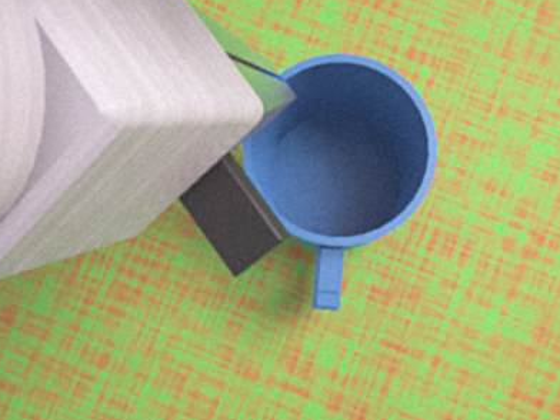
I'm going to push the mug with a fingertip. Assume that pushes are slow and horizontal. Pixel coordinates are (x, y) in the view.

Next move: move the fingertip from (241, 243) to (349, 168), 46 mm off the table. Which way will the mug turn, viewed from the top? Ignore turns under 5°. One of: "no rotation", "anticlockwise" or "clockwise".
no rotation
